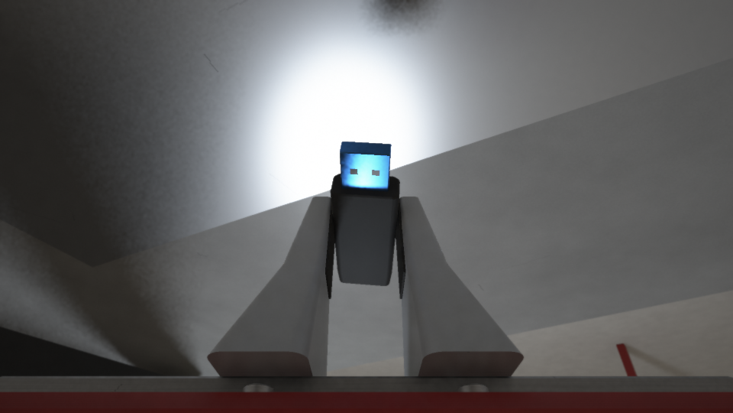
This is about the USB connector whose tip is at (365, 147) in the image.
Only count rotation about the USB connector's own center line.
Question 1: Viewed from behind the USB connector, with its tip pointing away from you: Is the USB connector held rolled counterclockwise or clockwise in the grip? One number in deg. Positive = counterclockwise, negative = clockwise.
5

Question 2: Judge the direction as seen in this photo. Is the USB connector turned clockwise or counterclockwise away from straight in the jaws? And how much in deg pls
Clockwise, 5°

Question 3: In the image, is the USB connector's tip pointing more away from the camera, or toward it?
Toward
